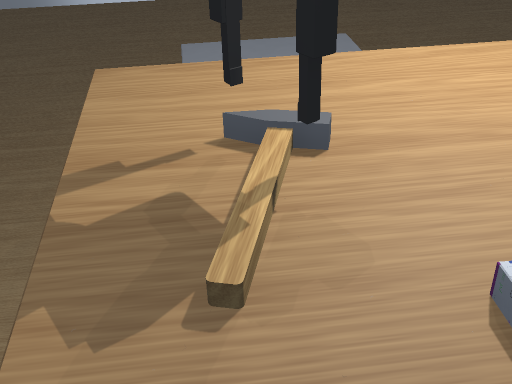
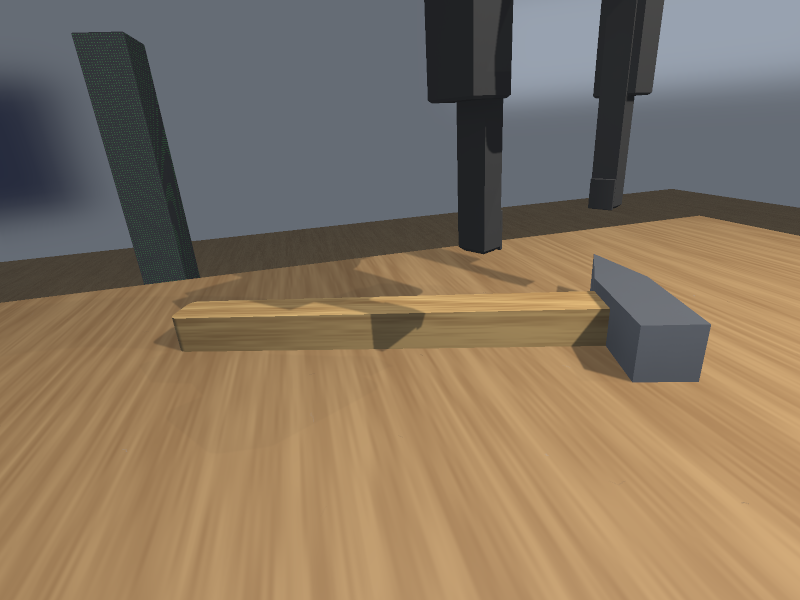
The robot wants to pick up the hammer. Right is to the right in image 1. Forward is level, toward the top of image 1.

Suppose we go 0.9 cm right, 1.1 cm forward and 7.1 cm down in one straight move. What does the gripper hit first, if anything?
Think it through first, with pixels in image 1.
Path of the gripper's tip: (268, 100) to (278, 166)
Height above the table: 5.7 cm to -1.4 cm
After 3.1 cm, a finger hits the hammer at (236, 114).
Answer: The hammer
